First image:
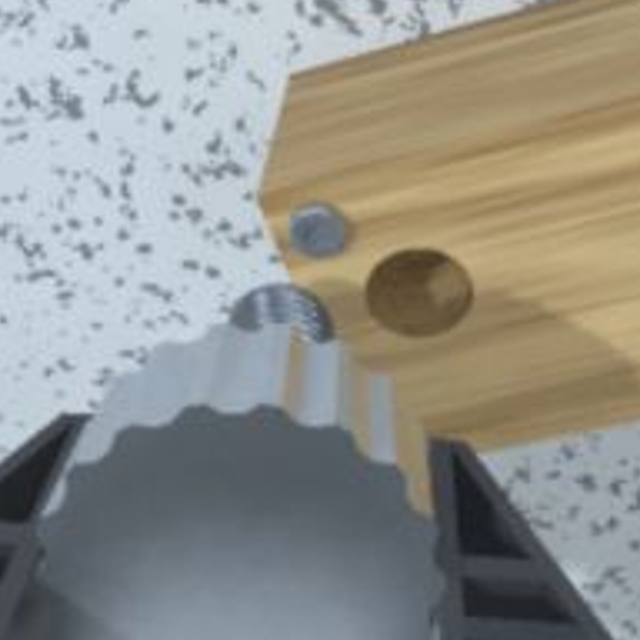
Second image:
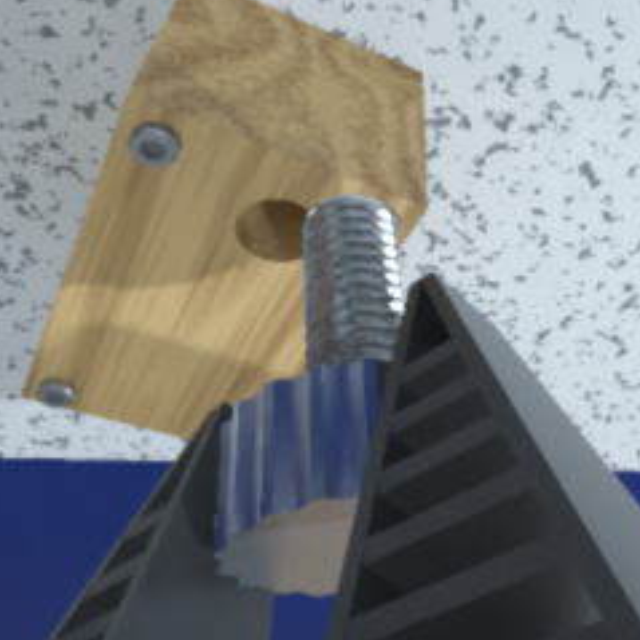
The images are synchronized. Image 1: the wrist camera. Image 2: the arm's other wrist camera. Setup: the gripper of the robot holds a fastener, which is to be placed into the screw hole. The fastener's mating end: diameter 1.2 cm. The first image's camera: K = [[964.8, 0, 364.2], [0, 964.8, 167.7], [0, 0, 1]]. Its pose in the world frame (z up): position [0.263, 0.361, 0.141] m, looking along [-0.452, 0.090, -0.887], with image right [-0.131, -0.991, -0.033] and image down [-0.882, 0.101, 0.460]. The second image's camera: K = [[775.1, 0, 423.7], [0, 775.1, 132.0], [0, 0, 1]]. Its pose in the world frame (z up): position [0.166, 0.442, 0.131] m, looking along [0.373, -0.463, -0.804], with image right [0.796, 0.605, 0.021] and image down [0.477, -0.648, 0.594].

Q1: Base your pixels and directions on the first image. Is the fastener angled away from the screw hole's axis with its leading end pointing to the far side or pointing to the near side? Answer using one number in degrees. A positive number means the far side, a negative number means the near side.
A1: 11
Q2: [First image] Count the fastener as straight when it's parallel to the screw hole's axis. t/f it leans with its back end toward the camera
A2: true
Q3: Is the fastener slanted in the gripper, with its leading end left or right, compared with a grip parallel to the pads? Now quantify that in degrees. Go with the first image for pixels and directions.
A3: left, 2 degrees
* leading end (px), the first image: [281, 330]
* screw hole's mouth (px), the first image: [419, 294]
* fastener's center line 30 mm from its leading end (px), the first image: [253, 502]
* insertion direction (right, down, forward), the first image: [0.03, -0.46, 0.89]
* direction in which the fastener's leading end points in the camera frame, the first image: [-0.01, -0.29, 0.96]
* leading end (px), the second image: [348, 221]
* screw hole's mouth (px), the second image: [278, 231]
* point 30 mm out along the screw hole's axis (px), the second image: [244, 413]
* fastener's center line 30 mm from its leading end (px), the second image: [364, 451]
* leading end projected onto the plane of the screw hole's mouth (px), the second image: [352, 178]
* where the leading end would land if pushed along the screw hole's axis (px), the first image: [290, 284]
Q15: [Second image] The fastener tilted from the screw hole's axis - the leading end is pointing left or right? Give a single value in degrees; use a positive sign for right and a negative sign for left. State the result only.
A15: -7
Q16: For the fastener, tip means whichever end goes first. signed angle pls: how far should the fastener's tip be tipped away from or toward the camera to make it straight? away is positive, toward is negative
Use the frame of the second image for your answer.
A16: +8°
